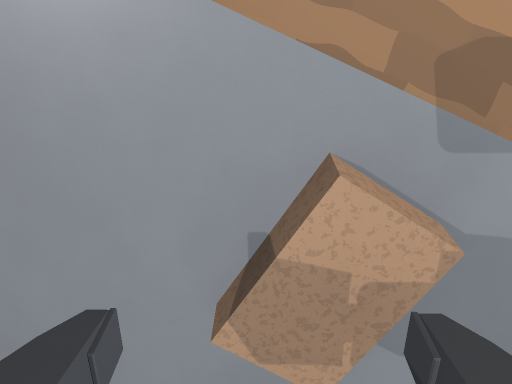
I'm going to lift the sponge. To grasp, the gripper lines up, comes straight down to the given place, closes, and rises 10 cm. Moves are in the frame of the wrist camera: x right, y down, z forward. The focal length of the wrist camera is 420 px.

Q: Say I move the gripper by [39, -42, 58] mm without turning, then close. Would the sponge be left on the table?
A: Yes.
